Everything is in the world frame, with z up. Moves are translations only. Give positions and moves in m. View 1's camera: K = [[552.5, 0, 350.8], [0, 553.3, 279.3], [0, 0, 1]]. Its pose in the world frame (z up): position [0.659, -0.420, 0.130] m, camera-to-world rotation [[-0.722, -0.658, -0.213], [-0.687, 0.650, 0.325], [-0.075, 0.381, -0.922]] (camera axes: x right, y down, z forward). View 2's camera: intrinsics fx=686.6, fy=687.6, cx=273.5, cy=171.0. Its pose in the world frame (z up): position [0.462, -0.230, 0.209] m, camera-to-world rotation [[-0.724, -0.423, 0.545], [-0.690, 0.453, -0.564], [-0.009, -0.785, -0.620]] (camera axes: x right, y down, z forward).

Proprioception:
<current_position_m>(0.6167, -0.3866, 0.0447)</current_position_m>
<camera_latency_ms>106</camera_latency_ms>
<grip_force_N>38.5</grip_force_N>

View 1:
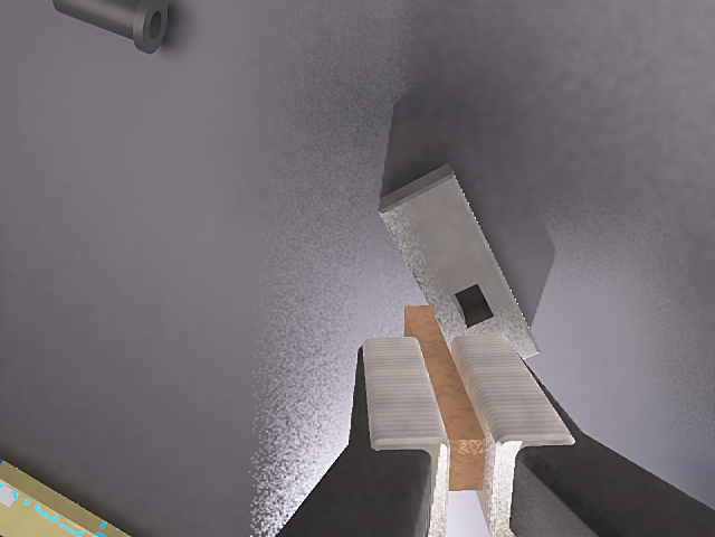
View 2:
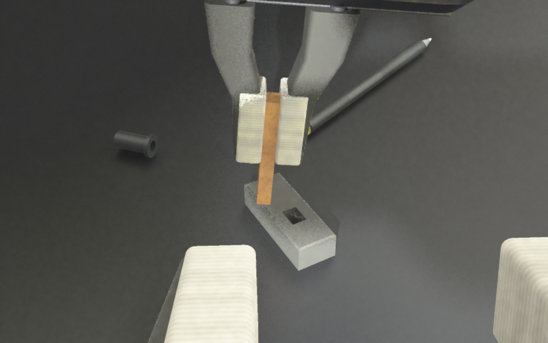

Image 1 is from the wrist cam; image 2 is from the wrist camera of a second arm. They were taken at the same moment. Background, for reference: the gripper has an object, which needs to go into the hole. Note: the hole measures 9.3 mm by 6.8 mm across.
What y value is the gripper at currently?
-0.3866 m

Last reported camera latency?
106 ms

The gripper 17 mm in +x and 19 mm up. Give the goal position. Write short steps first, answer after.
Now at (0.6167, -0.3866, 0.0447)
Move by (0.0170, 0.0000, 0.0190)
x: 0.6167 + 0.0170 = 0.6337
y: -0.3866 + 0.0000 = -0.3866
z: 0.0447 + 0.0190 = 0.0637
So: (0.6337, -0.3866, 0.0637)
